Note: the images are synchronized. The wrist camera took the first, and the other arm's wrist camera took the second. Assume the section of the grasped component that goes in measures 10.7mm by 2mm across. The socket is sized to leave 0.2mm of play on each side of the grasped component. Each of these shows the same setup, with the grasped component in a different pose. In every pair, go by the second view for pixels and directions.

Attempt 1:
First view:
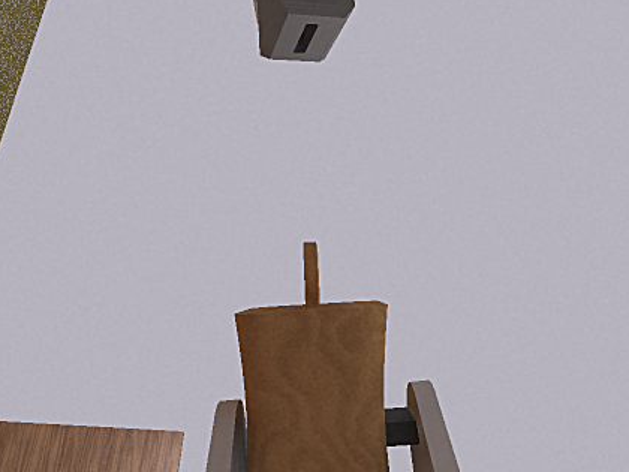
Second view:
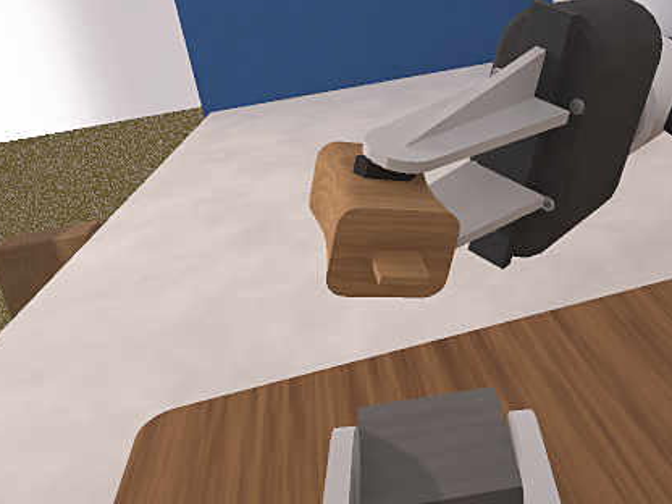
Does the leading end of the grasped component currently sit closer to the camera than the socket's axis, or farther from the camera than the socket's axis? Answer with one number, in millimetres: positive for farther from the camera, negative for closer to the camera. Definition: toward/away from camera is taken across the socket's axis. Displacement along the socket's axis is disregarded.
1.7

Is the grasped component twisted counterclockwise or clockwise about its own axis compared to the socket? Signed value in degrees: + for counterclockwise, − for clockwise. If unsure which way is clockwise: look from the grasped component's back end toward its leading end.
16.3

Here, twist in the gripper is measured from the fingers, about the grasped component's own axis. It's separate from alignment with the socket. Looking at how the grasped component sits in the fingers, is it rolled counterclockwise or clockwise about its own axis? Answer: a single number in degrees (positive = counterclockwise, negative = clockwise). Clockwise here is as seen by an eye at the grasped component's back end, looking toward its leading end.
1.3

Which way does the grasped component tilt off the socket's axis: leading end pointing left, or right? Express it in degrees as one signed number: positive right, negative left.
7.6

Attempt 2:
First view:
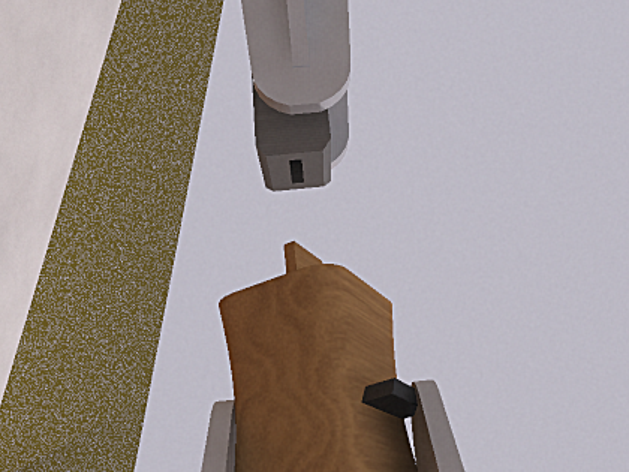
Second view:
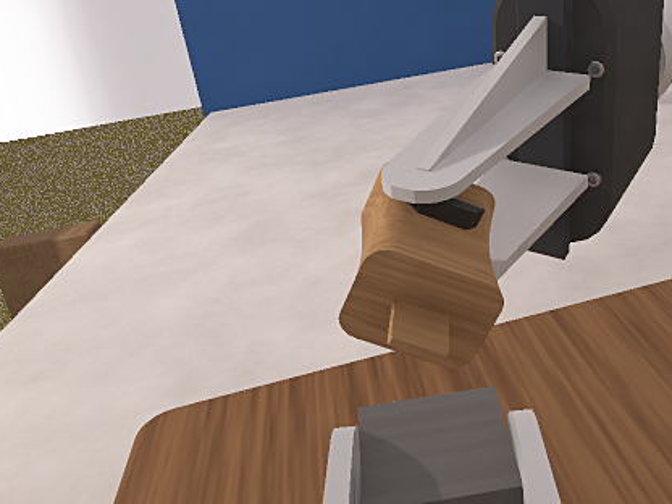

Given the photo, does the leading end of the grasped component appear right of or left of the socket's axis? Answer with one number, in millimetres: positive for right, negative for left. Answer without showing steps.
0.1

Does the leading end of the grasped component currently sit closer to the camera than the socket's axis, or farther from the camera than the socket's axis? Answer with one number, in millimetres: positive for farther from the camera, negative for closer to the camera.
0.0

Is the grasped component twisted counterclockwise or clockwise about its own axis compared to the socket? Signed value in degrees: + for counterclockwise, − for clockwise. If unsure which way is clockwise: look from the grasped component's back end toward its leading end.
25.6

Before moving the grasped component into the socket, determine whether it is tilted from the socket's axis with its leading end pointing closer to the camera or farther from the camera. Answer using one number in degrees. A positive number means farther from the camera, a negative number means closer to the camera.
1.3

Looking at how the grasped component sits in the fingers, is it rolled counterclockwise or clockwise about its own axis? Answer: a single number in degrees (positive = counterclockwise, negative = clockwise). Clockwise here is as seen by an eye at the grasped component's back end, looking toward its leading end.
26.1

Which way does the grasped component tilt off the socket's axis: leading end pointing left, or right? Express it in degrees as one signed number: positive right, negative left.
-10.1

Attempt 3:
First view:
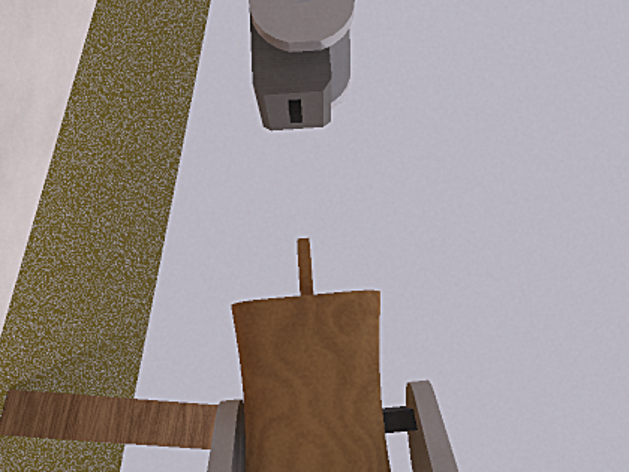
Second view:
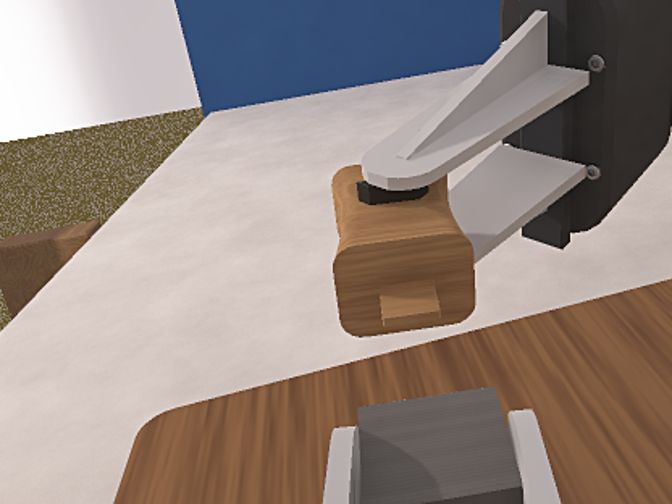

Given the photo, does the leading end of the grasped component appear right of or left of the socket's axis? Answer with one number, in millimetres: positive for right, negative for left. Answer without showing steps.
0.0

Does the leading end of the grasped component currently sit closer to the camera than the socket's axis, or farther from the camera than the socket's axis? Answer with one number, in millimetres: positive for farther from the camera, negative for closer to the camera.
0.0

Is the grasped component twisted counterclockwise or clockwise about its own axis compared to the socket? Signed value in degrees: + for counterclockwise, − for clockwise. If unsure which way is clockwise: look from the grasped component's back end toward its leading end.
0.0

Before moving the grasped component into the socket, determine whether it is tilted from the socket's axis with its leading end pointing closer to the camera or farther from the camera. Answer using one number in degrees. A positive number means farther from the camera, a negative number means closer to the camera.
0.0

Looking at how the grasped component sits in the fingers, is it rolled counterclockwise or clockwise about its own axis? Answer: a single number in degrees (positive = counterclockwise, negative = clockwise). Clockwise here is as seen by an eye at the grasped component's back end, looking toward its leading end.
0.0

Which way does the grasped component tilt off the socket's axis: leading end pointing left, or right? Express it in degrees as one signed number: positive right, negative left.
0.0

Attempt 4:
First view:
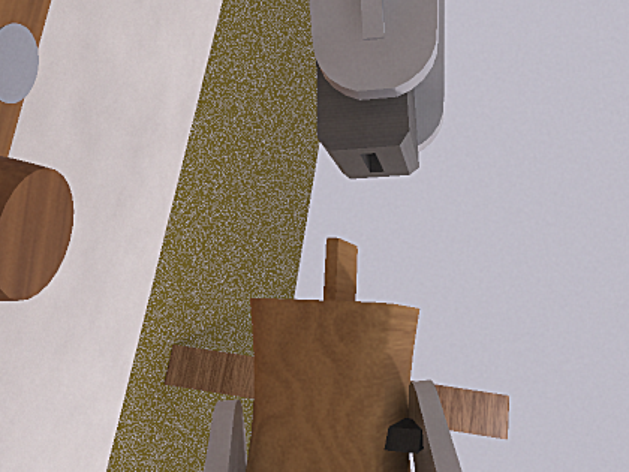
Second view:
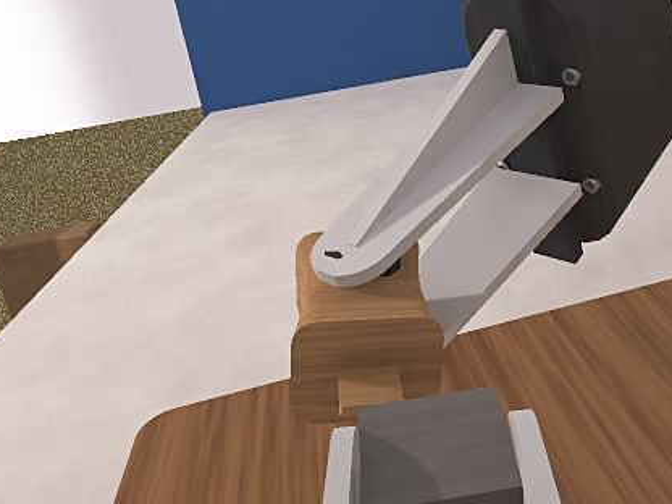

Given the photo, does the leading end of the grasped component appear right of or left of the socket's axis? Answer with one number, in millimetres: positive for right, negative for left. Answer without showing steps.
-8.9

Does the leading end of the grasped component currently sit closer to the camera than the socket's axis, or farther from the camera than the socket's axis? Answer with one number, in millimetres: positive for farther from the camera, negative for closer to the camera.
6.4

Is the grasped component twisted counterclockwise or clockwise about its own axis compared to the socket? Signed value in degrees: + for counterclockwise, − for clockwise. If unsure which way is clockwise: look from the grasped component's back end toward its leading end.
7.3

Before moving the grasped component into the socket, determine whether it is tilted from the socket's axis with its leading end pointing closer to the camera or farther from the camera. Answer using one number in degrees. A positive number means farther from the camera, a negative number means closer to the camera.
-4.3

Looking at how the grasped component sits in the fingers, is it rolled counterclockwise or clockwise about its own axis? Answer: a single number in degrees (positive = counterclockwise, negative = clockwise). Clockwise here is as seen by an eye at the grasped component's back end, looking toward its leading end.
19.5

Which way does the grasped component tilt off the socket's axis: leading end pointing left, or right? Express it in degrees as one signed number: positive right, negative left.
1.3

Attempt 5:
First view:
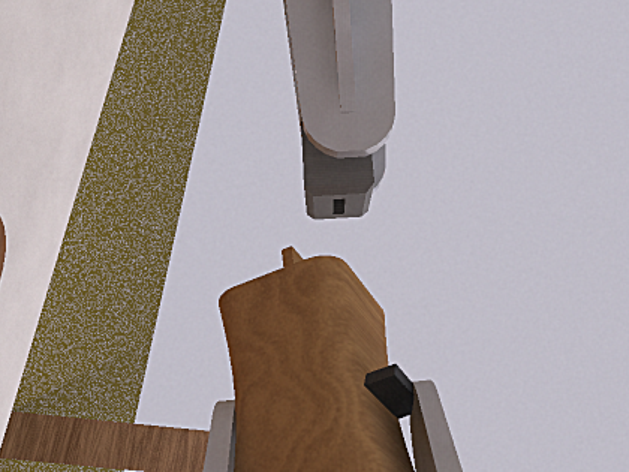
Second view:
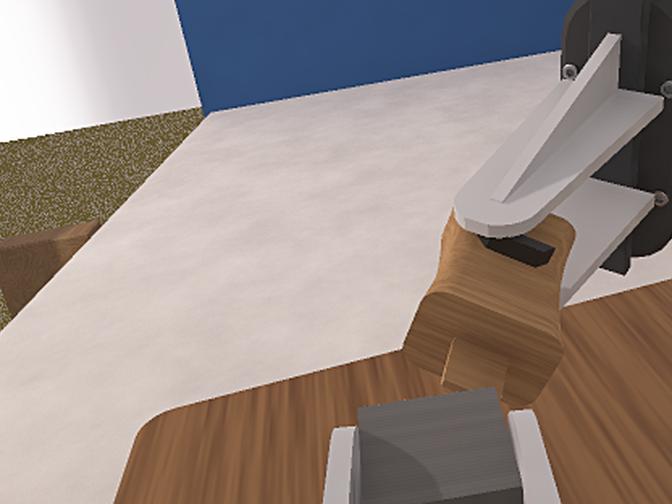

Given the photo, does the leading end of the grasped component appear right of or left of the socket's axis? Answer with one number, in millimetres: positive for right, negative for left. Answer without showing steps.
7.4

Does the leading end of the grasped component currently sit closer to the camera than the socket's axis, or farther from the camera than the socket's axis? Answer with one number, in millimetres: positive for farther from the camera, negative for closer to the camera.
8.9

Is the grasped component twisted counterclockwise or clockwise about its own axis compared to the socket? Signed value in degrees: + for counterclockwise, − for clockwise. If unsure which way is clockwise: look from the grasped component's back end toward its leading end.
20.6

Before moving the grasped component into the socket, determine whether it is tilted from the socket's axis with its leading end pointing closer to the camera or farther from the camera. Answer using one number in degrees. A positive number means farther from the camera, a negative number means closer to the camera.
3.5

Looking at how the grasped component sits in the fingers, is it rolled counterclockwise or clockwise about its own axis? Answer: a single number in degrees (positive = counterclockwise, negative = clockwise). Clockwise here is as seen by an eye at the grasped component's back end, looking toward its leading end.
21.2

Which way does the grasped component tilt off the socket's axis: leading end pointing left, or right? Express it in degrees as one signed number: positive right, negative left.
-22.8

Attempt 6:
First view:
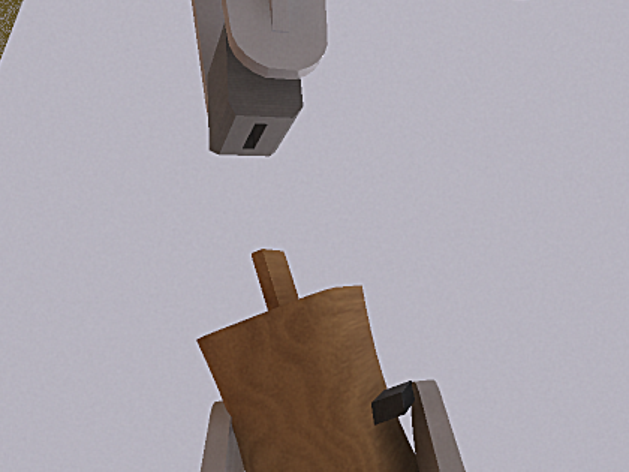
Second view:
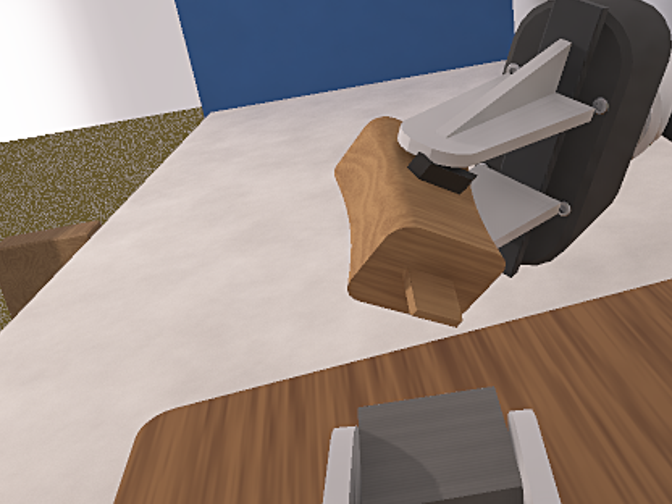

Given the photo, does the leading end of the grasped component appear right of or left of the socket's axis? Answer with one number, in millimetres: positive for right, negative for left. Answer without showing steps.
4.6

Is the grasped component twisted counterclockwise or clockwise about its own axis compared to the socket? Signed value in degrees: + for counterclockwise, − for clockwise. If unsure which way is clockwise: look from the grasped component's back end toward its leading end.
35.5

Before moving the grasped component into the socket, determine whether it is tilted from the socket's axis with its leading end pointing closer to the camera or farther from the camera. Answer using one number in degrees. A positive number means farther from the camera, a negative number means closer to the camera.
14.6

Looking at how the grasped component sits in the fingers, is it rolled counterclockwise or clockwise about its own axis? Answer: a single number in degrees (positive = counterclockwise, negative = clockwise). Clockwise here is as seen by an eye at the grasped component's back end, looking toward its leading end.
16.1

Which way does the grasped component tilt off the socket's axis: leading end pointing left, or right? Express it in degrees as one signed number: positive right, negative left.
0.8
